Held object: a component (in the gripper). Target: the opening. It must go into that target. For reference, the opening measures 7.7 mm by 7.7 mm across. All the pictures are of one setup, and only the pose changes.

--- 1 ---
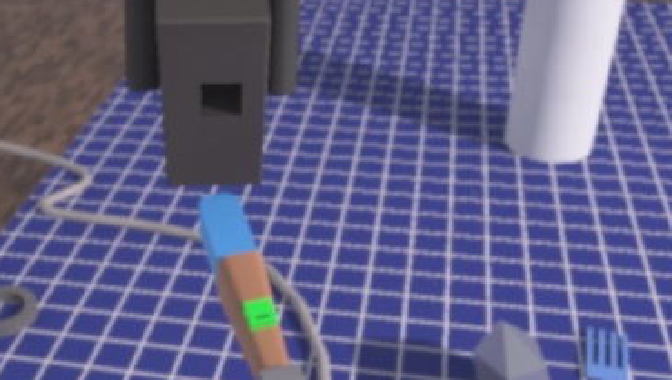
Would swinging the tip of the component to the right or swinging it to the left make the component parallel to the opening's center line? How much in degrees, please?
right, 12.1°

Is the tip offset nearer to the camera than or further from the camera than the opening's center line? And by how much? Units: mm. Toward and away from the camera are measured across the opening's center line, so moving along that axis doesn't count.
further, 2.8 mm

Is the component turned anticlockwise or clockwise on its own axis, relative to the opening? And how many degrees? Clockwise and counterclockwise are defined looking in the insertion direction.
clockwise, 0.6°

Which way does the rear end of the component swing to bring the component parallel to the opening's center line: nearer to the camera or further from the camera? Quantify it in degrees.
further, 0.1°
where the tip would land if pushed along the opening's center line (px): (210, 112)

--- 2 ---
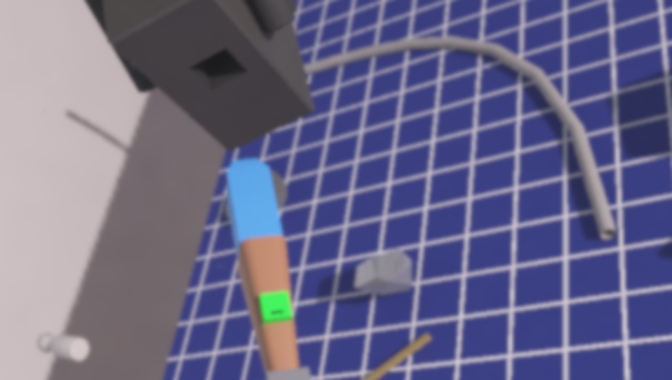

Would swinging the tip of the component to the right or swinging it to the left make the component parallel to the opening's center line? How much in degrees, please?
left, 0.7°

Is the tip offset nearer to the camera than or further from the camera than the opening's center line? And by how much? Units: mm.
nearer, 0.4 mm

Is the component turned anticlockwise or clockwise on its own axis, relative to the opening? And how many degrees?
clockwise, 31.9°

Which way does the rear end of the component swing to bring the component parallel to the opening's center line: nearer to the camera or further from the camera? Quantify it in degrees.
0.0°
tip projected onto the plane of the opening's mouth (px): (224, 67)

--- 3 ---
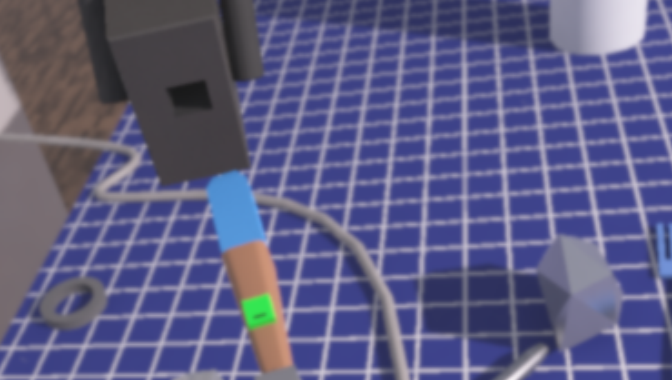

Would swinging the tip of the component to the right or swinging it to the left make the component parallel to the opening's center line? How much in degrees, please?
right, 5.0°

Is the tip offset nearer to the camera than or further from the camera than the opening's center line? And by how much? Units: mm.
nearer, 5.3 mm

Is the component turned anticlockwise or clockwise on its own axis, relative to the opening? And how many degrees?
anticlockwise, 3.8°

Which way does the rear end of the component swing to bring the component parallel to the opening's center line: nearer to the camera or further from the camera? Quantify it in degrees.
nearer, 4.0°
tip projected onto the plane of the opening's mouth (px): (210, 74)

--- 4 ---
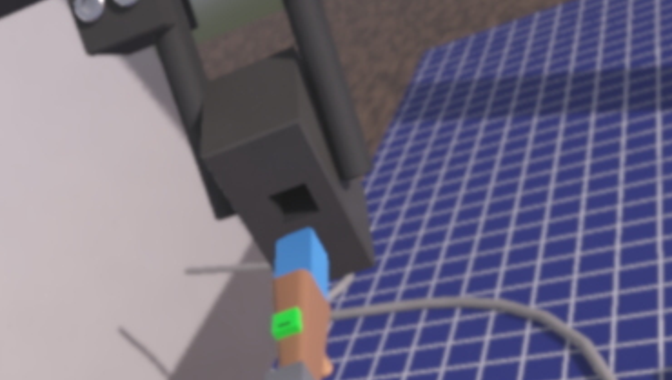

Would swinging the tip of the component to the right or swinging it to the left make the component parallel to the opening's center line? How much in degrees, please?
left, 3.0°

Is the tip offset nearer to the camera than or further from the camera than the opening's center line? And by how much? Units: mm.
nearer, 0.8 mm

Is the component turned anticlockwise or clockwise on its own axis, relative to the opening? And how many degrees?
anticlockwise, 2.3°

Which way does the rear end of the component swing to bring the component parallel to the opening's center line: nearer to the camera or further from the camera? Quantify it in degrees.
further, 8.0°
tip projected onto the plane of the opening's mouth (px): (299, 200)

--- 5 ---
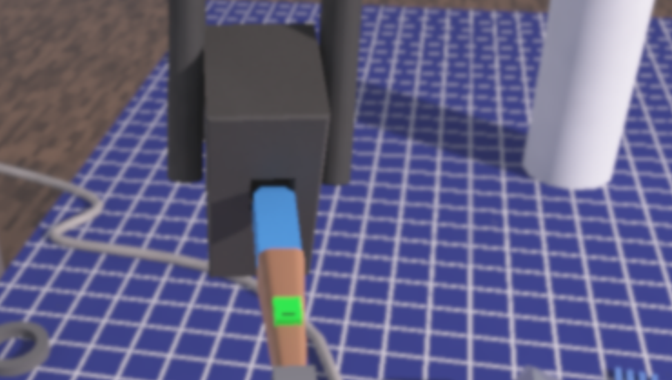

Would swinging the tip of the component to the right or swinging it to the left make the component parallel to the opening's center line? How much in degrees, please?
0.0°

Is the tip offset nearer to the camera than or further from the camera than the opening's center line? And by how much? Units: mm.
0.0 mm

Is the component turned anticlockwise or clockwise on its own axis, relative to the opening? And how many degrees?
0.0°

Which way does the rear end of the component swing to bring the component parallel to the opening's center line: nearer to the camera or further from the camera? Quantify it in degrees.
0.0°
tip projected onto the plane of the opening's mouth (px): (272, 194)

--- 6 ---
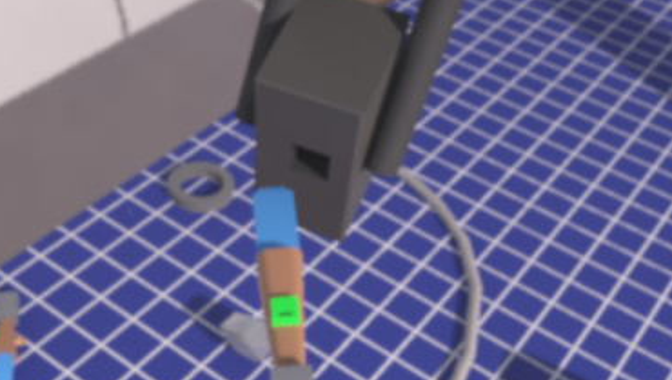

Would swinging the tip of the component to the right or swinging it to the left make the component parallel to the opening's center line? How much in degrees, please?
right, 23.5°

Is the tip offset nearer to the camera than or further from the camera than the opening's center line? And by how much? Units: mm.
nearer, 4.0 mm

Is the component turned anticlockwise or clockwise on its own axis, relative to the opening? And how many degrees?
anticlockwise, 4.5°

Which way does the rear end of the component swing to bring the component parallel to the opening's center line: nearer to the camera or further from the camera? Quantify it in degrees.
further, 16.4°
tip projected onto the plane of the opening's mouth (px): (299, 142)
